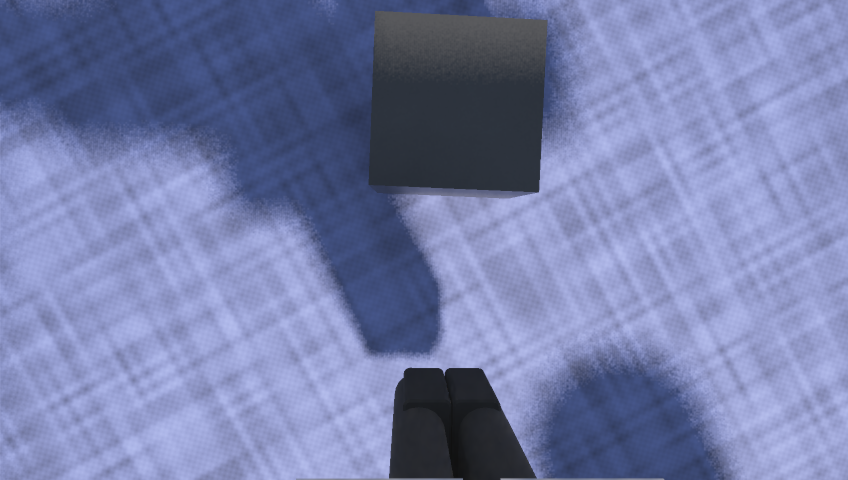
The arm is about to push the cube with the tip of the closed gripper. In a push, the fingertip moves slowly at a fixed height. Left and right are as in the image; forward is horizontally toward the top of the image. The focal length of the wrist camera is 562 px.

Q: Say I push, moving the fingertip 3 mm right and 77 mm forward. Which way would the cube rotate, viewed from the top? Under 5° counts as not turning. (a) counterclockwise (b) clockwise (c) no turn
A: c
